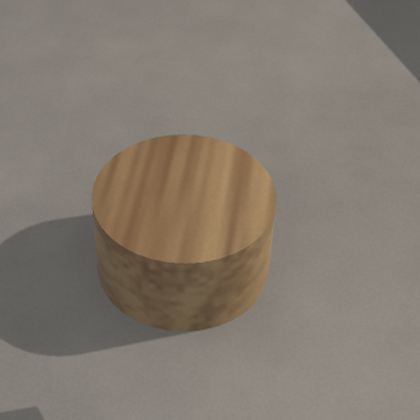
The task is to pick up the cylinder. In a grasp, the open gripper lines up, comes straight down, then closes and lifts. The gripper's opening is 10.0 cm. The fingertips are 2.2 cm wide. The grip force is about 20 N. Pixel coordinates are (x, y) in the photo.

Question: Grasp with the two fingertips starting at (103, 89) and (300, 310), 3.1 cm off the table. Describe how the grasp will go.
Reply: The fingers miss it, and close on air.
